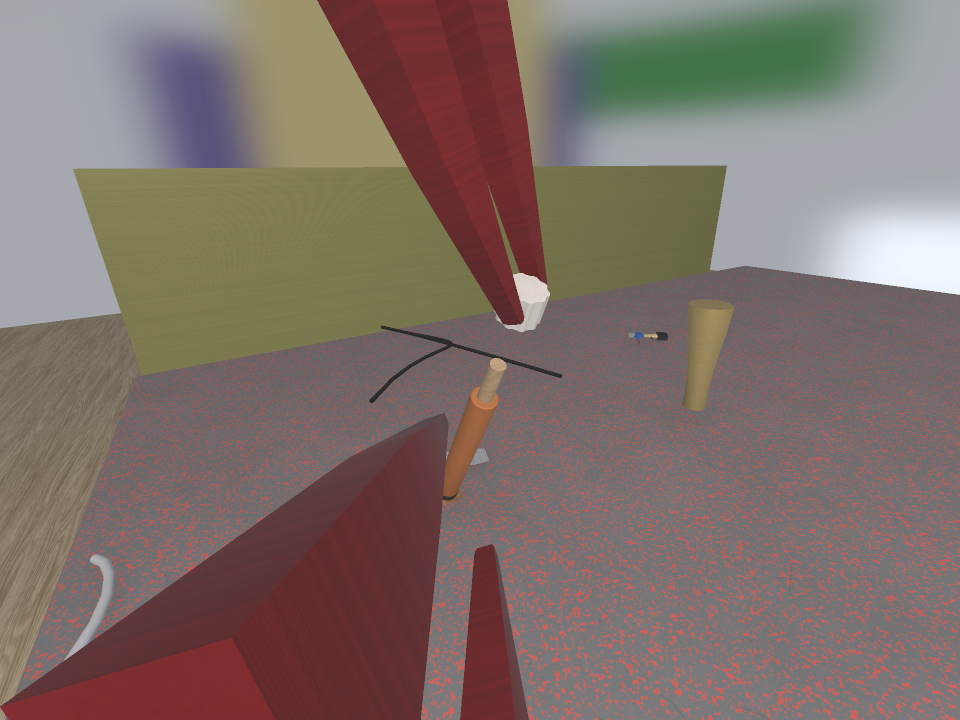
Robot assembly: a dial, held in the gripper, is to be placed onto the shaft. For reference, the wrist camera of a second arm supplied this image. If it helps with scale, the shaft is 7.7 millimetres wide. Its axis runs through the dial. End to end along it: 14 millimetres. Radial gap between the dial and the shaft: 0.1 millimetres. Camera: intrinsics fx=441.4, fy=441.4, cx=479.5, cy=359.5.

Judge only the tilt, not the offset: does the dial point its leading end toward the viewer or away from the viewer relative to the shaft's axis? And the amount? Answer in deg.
toward, 1 degree
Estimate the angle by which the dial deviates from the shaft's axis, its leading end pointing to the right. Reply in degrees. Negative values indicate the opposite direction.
4
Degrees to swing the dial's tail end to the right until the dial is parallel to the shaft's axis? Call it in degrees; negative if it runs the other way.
4
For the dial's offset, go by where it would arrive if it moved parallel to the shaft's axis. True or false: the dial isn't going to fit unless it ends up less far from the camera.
False
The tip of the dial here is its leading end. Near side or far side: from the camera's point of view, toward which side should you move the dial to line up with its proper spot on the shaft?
Far side
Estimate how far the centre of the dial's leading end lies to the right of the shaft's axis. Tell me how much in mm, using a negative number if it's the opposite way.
-0.6
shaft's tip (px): (498, 364)
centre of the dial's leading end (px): (516, 315)
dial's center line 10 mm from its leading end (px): (523, 295)
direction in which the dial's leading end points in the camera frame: [-0.19, 0.69, 0.70]
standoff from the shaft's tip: 30.1 mm
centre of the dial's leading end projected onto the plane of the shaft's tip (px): (496, 366)
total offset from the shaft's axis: 1.5 mm
